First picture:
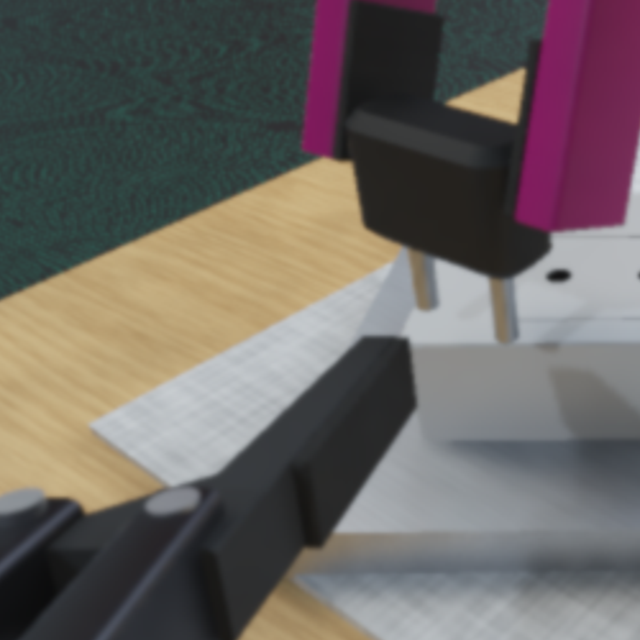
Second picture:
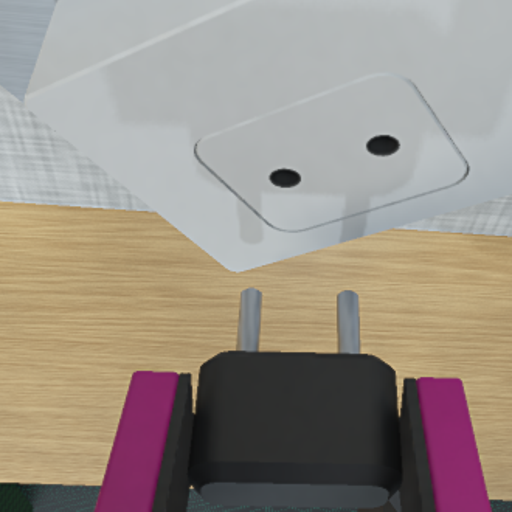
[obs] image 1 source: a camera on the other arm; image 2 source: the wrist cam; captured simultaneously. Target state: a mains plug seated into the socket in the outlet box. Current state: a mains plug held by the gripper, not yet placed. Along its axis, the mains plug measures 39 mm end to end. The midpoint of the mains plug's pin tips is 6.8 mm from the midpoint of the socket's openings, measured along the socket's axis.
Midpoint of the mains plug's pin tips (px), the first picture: (466, 322)
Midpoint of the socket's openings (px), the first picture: (605, 275)
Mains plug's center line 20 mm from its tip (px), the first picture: (454, 223)
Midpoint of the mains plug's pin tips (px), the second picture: (299, 293)
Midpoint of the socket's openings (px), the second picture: (332, 162)
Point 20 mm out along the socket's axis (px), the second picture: (332, 264)
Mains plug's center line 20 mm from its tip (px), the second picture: (297, 388)
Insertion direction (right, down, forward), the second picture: [0.02, -0.77, 0.64]
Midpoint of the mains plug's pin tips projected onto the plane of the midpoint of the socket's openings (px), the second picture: (300, 263)
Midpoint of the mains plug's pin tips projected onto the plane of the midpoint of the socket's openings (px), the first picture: (472, 352)
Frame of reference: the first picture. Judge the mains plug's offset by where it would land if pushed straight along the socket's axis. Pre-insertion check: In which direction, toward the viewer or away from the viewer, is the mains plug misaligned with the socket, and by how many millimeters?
Toward the viewer, 21 mm
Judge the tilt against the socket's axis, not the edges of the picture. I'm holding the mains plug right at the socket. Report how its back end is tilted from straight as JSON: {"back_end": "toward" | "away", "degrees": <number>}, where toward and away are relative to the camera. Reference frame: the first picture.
{"back_end": "away", "degrees": 2}
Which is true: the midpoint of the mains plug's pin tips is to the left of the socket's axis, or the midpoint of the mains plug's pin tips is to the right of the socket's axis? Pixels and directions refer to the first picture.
Left
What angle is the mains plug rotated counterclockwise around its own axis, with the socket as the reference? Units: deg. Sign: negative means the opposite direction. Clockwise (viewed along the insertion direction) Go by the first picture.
-31
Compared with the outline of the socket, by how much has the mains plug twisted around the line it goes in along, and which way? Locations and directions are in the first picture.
Clockwise, 31°.
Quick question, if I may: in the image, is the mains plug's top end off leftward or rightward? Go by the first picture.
It is off 3° rightward.
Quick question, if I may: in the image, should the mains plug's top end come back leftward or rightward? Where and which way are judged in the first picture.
It should come back 3° leftward.
